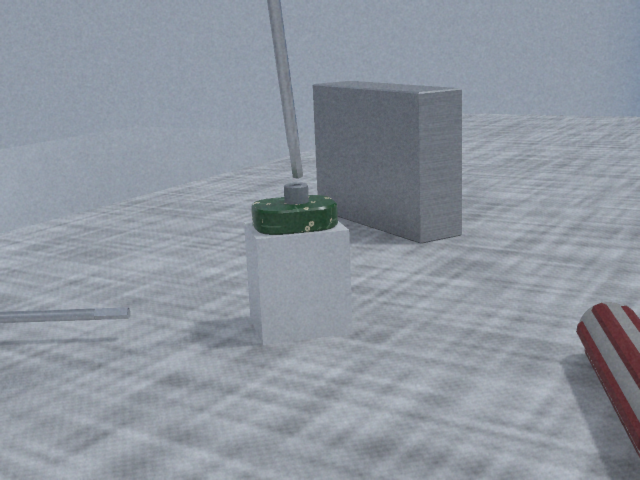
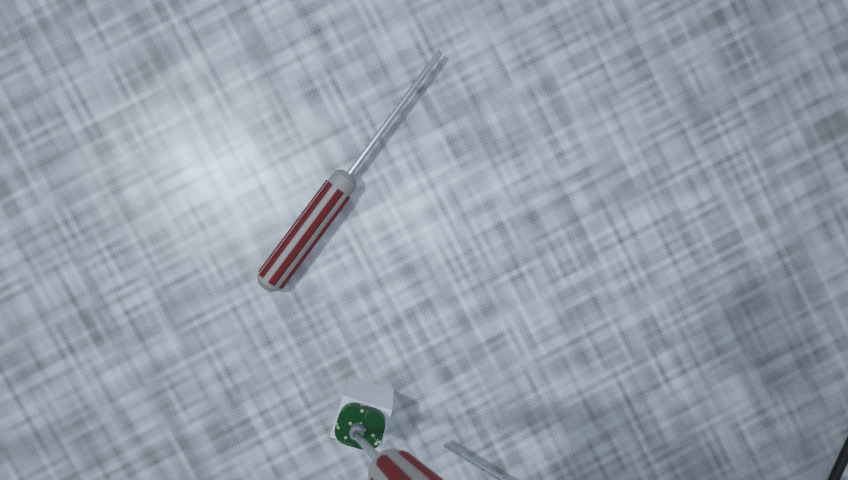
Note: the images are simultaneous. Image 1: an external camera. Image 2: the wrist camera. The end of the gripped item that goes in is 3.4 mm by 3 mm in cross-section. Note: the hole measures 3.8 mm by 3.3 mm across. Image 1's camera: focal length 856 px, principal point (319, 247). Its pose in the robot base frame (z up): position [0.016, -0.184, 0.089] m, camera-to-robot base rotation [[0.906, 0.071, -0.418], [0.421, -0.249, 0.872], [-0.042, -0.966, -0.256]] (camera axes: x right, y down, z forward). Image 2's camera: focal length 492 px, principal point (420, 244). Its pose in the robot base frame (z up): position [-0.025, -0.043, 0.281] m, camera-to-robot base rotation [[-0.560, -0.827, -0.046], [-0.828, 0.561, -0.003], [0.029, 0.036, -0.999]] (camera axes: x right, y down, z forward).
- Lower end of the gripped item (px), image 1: (297, 176)
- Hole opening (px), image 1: (295, 184)
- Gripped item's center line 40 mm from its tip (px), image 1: (279, 43)
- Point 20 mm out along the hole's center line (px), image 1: (292, 115)
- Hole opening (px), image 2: (356, 434)
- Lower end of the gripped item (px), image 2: (355, 434)
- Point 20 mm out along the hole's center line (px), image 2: (351, 452)
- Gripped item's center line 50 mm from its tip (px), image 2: (372, 452)
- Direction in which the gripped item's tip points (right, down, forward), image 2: [-0.26, 0.22, 0.94]
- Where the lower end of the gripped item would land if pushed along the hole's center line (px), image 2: (355, 432)
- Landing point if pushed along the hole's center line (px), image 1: (298, 184)
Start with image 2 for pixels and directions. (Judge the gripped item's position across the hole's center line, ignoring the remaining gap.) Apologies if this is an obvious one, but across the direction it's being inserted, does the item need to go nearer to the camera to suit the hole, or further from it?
further
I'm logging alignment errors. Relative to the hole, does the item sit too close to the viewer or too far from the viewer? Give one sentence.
It sits too close to the viewer.
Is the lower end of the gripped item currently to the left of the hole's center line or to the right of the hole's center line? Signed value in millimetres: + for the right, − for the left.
-0.5
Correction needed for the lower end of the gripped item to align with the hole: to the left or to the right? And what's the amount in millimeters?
Right, 0.5 mm
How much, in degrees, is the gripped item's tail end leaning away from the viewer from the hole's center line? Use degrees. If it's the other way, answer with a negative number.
-18
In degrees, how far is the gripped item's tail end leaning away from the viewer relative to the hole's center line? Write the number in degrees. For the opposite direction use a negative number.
-18
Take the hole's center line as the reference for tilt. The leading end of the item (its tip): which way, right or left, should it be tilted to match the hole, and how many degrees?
Right, 9°
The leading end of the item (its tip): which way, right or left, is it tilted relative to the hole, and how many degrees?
Left, 9°
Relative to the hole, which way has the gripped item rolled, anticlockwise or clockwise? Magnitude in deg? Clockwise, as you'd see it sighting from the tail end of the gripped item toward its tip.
Can't tell exactly from this view: somewhere between 1° anticlockwise and 35° anticlockwise. A closer look or another angle would help.
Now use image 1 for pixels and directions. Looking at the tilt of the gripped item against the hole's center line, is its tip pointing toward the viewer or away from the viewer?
Away
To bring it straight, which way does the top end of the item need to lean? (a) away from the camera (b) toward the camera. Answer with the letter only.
a
